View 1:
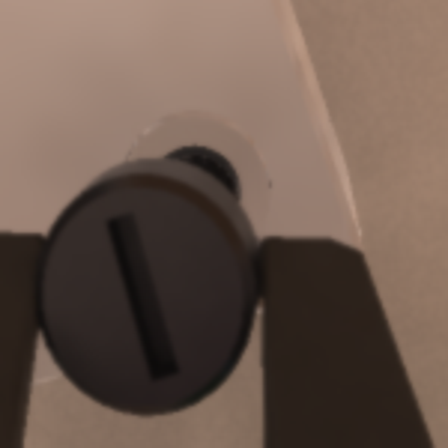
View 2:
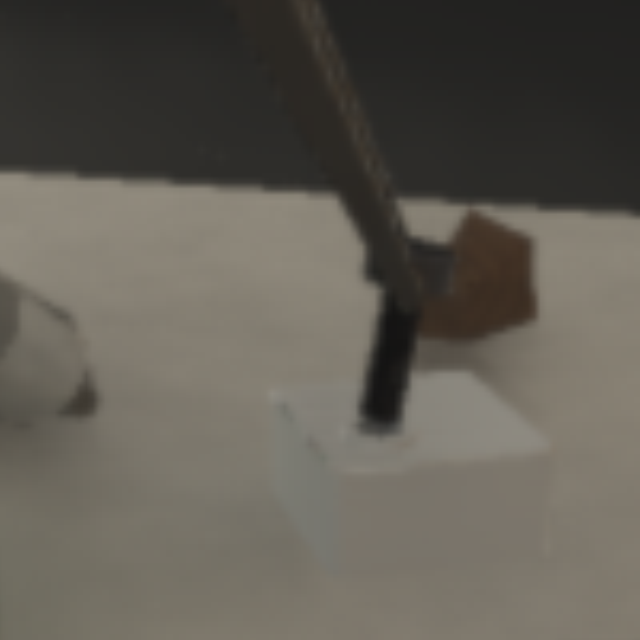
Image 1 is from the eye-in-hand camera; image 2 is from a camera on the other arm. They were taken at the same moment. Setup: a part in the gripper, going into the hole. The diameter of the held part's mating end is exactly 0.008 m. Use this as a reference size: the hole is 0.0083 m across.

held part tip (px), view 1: [195, 201]
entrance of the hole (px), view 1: [194, 193]
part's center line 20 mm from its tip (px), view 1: [164, 255]
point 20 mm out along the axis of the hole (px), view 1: [186, 289]
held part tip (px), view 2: [379, 416]
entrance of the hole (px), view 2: [379, 427]
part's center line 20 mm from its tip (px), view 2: [400, 308]
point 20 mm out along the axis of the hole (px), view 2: [381, 320]
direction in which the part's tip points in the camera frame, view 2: [-0.12, 0.96, 0.24]
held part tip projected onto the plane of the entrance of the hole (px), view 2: [379, 427]
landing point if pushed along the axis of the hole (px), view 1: [196, 193]
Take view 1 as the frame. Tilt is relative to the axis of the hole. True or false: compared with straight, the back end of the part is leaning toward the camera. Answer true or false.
true
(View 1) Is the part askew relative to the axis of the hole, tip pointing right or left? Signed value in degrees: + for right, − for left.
6
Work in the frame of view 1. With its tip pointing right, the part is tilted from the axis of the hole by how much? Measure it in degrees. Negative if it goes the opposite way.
6
